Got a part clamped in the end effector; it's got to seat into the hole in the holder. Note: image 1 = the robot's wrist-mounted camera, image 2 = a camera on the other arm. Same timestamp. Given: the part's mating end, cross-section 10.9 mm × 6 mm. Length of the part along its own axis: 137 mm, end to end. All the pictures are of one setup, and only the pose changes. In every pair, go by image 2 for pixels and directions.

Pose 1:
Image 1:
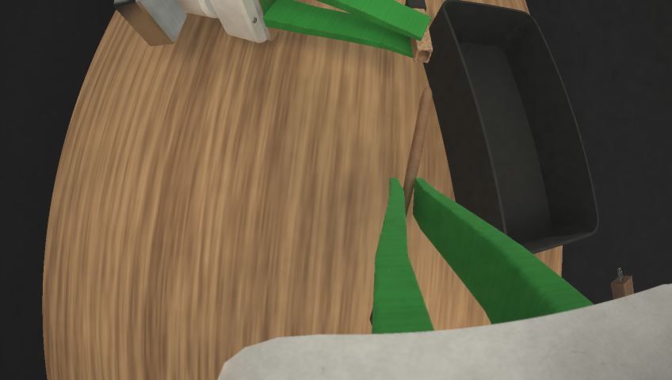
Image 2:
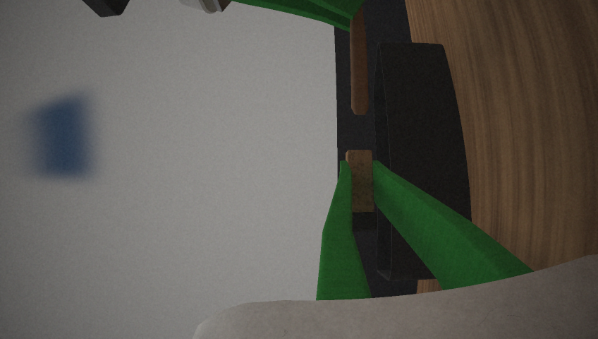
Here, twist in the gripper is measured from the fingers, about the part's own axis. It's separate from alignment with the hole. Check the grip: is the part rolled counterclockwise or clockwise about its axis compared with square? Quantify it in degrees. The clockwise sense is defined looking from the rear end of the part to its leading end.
Clockwise, 0.5 deg
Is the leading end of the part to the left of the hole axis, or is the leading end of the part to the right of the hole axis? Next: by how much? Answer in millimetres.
Right, 2.2 mm
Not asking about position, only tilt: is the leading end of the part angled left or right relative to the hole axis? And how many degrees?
Left, 3.3 deg
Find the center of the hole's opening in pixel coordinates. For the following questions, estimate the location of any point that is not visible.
(358, 151)
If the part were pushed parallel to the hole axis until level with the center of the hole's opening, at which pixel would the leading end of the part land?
(362, 151)

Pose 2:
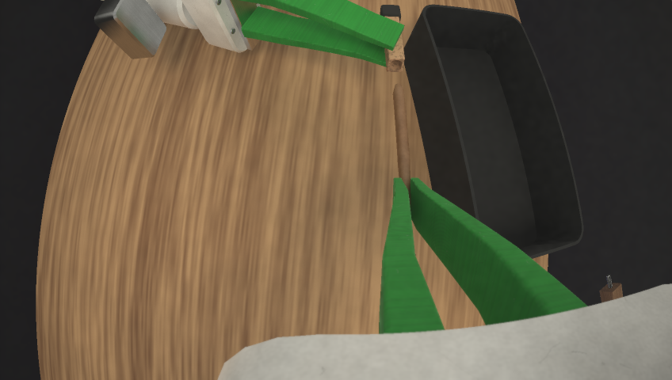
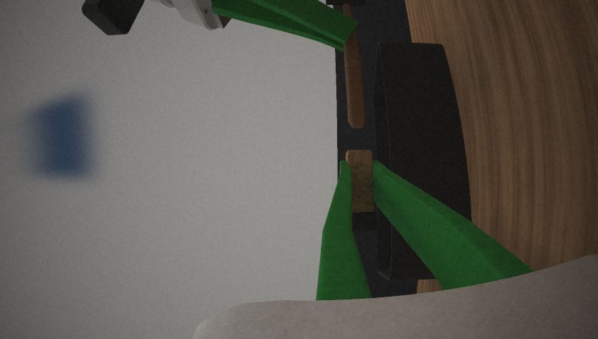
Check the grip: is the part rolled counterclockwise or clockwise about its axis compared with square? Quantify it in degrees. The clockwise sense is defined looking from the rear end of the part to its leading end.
0.0 deg
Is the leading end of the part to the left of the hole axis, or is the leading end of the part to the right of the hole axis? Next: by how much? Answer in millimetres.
0.0 mm
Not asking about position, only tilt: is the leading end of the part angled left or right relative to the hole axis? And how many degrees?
0.0 deg
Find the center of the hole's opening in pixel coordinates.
(358, 151)
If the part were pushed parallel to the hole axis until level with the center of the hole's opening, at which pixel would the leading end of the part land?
(358, 151)

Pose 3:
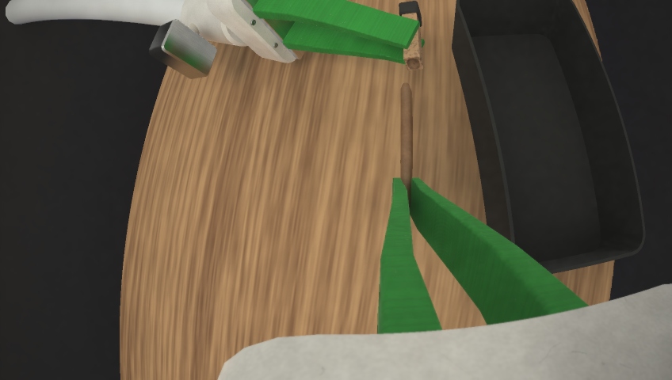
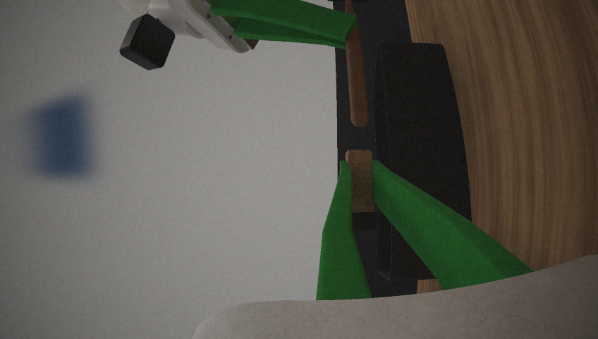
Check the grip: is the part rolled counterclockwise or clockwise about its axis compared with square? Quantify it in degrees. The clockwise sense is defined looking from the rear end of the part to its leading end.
Counterclockwise, 20.1 deg
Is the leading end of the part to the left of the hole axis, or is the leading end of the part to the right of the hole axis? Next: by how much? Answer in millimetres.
Right, 1.8 mm
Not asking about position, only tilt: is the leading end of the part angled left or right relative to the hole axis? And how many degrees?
0.0 deg
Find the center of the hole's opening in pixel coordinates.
(358, 151)
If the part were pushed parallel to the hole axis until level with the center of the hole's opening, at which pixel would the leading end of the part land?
(361, 149)

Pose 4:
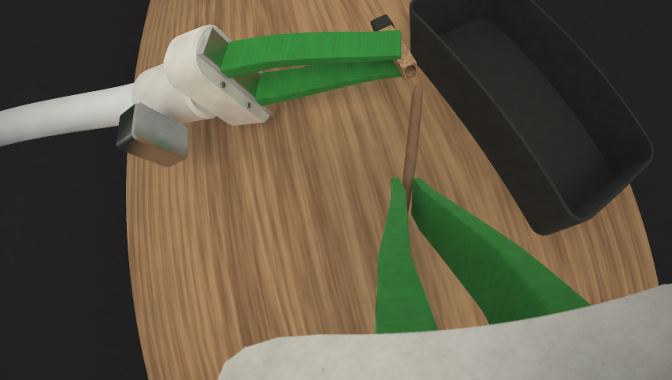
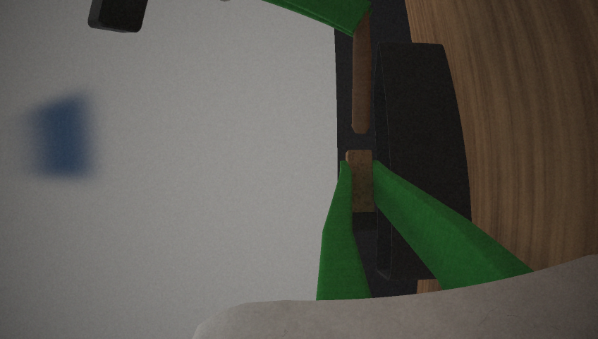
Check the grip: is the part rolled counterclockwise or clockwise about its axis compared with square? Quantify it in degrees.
Counterclockwise, 0.6 deg
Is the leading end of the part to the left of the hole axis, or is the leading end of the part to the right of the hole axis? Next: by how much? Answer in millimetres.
Right, 1.7 mm
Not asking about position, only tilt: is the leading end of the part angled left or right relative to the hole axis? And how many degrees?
Left, 5.3 deg
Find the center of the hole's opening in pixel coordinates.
(358, 151)
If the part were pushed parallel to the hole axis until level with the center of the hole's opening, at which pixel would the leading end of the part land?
(361, 151)
